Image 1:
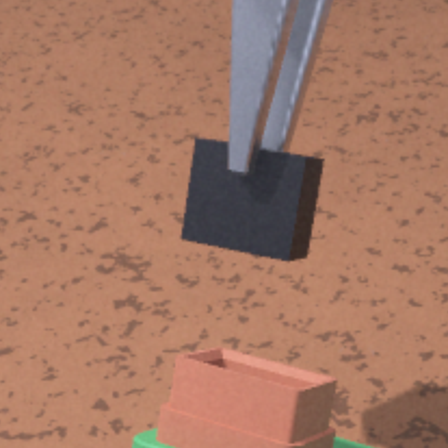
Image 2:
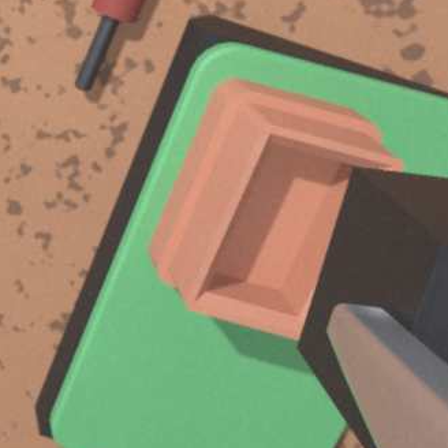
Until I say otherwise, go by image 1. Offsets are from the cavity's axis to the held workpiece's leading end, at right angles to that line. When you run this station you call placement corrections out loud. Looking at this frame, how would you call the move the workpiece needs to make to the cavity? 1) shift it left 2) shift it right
2

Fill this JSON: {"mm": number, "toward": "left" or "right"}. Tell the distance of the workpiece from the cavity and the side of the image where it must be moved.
{"mm": 8.0, "toward": "right"}

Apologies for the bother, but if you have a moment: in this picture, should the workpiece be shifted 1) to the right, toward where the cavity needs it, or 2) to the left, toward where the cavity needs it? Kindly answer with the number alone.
1

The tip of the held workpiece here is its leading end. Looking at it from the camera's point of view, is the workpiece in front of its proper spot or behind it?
behind

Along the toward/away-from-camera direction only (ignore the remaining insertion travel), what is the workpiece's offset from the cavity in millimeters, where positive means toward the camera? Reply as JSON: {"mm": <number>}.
{"mm": -3.4}
